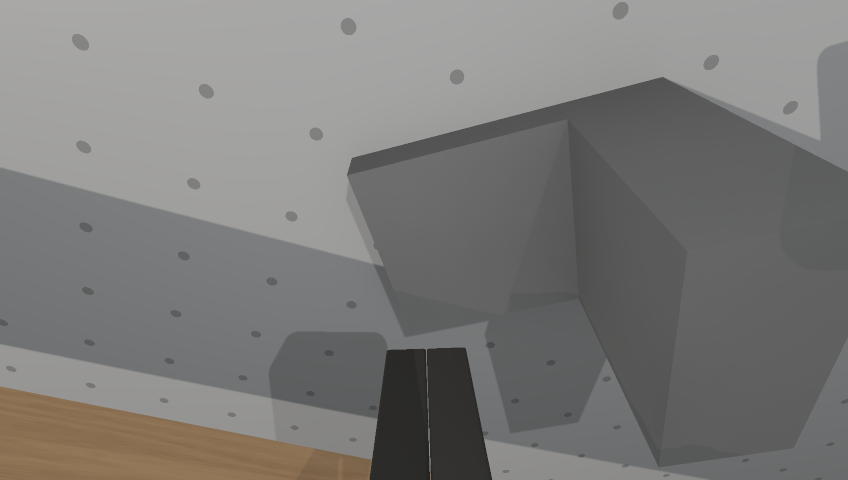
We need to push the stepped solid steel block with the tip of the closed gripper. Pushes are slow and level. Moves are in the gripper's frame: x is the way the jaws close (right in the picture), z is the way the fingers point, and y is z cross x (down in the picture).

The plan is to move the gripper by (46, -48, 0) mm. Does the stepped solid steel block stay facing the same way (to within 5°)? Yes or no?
No
